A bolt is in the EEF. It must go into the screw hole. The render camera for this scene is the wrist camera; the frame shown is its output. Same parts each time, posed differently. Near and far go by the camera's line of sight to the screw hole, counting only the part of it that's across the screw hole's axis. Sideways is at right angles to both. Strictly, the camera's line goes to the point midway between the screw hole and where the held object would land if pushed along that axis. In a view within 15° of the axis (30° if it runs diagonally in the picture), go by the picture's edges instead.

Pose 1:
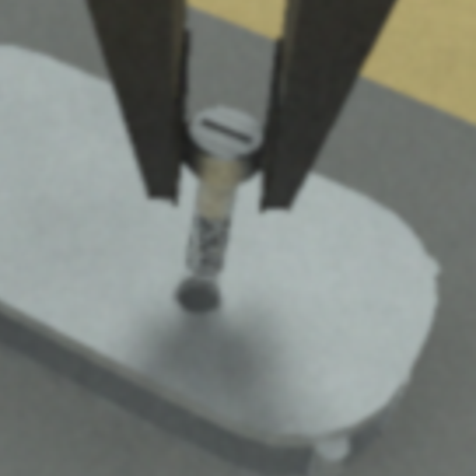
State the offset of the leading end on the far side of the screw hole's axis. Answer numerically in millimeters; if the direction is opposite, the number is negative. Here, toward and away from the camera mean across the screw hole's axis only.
1.4
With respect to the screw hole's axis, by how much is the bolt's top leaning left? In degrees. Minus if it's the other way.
-3.5
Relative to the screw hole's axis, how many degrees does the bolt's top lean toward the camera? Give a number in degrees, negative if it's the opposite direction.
-9.3
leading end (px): (204, 266)
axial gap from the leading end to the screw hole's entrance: 5.0 mm

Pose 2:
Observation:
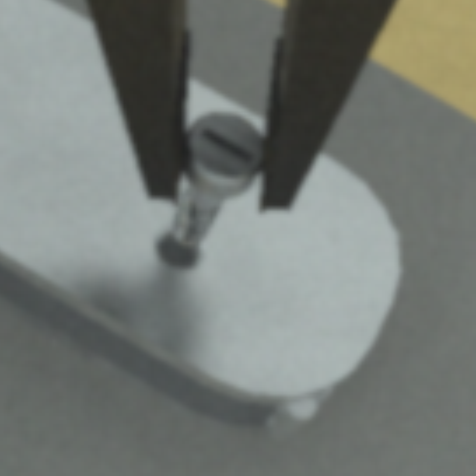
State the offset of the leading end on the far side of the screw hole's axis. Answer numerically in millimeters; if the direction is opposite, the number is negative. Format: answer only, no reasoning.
0.3
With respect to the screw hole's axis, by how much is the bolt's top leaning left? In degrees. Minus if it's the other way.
0.3
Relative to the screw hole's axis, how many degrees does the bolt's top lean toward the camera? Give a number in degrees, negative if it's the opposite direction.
4.2
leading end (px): (189, 228)
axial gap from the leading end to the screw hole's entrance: 5.7 mm

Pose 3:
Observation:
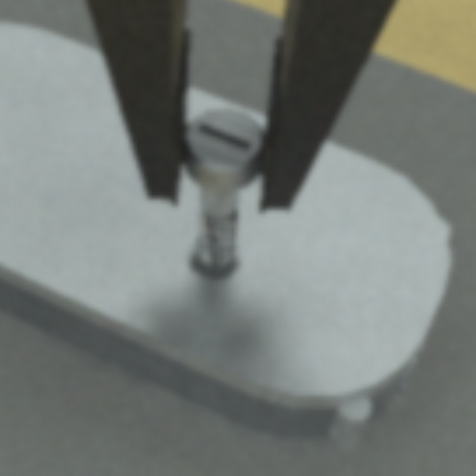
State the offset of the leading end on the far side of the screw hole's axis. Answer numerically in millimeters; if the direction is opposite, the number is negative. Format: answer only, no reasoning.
0.0
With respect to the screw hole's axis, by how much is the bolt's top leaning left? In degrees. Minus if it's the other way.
0.0
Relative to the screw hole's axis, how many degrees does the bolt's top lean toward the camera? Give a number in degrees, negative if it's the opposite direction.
0.0
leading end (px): (215, 251)
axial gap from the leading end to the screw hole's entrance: 1.9 mm

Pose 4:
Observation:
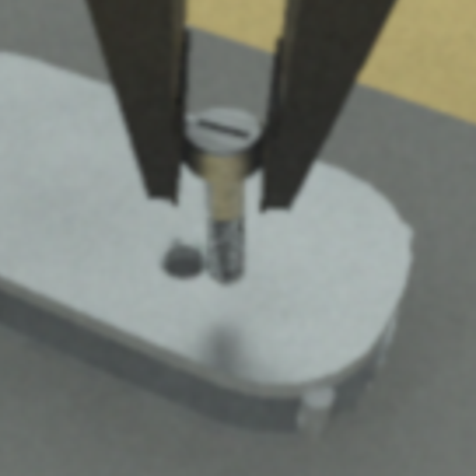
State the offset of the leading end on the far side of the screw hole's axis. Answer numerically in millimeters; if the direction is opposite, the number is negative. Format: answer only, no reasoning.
-9.9
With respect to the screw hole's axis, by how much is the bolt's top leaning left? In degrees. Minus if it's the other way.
2.8
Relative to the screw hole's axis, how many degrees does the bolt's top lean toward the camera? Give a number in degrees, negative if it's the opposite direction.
-8.3
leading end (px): (226, 272)
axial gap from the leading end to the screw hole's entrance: 9.2 mm

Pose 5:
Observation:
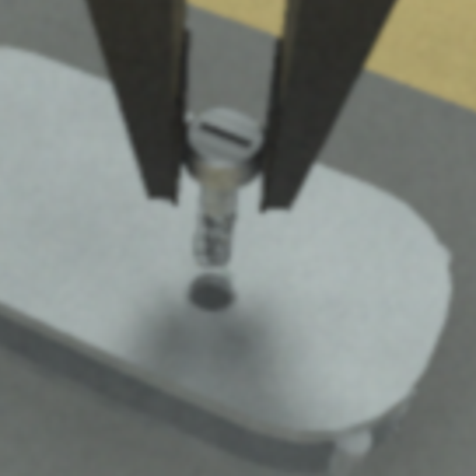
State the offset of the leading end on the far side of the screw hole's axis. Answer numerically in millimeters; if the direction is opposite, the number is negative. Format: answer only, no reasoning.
4.8
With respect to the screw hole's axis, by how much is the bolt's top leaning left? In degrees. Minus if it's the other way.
-1.0
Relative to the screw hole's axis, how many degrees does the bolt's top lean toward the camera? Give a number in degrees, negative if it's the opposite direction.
-3.0
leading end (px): (212, 256)
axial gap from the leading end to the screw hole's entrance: 2.0 mm

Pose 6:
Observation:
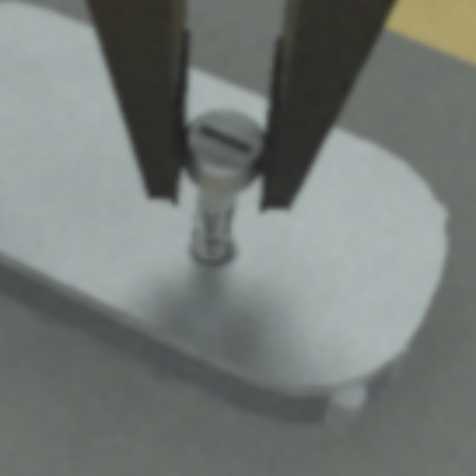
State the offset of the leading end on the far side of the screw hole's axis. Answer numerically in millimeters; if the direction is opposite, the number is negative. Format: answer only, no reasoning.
-1.6
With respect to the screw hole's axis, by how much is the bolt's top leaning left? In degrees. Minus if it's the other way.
-2.0
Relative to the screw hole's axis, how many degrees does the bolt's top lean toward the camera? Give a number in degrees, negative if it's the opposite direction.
-0.9
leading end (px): (210, 244)
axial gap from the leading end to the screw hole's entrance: 2.4 mm

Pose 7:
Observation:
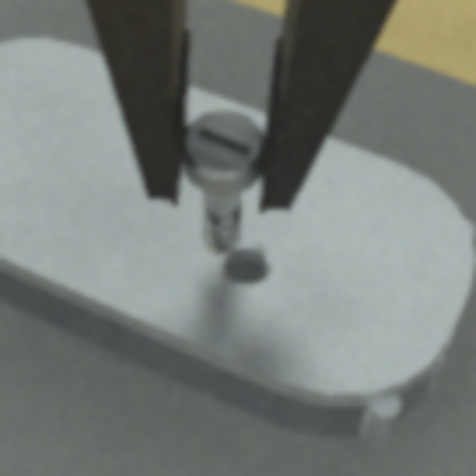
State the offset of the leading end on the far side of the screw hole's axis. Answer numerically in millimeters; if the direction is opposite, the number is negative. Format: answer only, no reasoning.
-0.4
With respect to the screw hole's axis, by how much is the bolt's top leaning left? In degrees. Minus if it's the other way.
-0.3
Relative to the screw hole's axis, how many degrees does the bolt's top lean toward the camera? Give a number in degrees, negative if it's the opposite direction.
6.1
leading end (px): (221, 239)
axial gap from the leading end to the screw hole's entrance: 6.7 mm

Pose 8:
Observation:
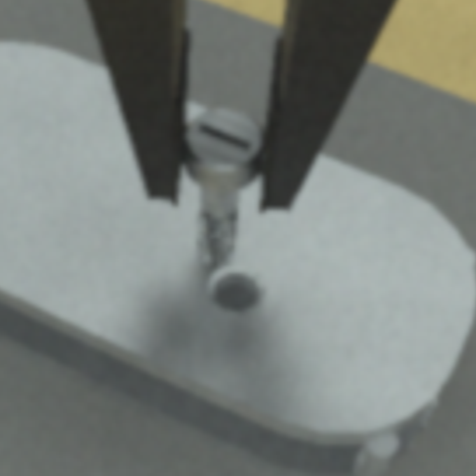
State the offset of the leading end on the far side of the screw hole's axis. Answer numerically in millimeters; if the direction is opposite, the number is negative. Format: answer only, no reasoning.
6.4
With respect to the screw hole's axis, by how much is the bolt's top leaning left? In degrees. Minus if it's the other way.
0.0
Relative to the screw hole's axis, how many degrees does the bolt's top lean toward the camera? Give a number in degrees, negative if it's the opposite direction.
0.0
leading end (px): (215, 251)
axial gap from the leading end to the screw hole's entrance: 0.3 mm
